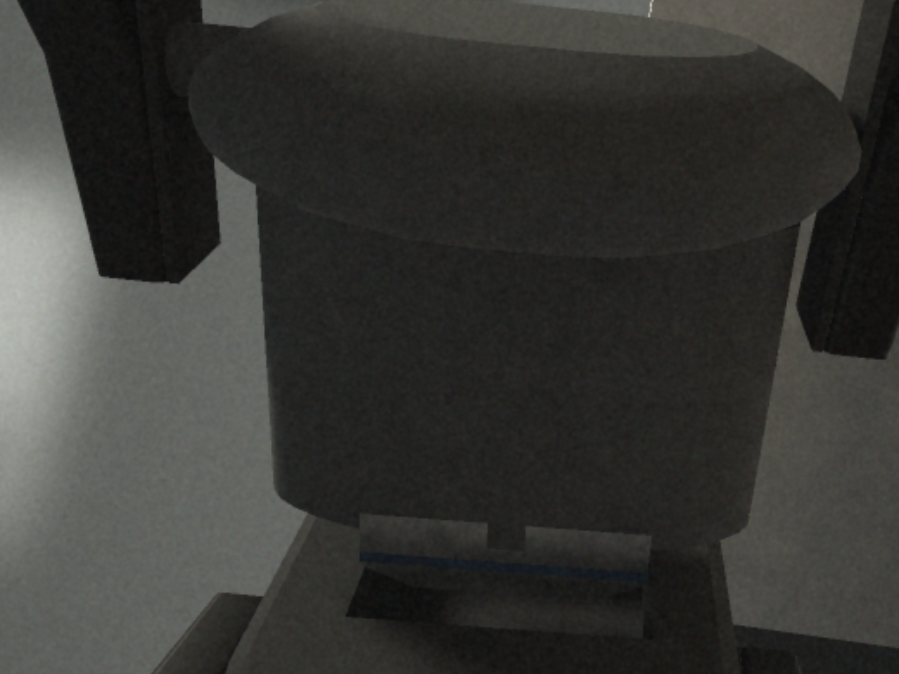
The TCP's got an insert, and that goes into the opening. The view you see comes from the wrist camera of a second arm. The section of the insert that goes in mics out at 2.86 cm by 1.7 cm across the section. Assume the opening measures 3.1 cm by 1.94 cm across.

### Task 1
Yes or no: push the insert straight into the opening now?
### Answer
Yes. It's lined up and straight, so slide it straight in.
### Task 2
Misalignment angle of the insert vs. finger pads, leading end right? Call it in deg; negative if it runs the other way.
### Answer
1
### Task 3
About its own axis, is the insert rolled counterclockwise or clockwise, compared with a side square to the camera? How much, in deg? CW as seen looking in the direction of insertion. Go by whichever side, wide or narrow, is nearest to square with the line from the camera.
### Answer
4° clockwise
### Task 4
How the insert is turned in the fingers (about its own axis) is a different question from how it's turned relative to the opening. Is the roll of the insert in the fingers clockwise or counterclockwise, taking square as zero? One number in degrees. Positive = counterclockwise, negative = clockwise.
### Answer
0
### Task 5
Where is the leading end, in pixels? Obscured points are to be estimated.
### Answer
(511, 557)
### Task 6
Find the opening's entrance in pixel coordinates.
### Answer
(511, 564)
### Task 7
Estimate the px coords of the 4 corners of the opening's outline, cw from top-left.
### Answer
(390, 501), (648, 521), (653, 639), (344, 616)
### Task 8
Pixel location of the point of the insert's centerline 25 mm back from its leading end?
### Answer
(523, 355)
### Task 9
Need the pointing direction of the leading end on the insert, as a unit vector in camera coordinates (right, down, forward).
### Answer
[-0.10, 0.92, 0.38]
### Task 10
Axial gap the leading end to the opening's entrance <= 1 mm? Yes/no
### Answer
Yes
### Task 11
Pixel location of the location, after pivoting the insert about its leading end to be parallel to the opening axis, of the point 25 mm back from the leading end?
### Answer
(523, 356)
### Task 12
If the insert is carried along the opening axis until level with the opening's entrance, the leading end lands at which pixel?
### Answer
(511, 561)
